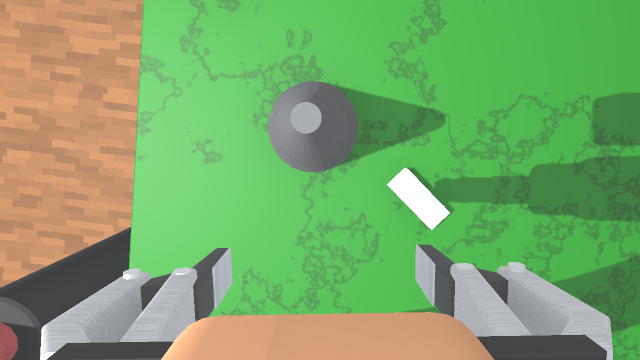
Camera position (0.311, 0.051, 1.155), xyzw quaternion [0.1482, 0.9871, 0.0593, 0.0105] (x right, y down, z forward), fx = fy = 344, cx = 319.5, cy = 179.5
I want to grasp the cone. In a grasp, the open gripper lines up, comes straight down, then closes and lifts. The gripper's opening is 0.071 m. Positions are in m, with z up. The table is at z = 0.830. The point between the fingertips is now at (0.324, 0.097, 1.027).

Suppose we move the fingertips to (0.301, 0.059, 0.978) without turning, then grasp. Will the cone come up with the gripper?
No.

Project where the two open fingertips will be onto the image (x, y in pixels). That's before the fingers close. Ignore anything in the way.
(275, 149) and (414, 147)

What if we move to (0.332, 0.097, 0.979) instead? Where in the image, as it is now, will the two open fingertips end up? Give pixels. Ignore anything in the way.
(240, 236) and (375, 234)

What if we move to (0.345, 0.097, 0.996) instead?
(207, 254) and (355, 251)
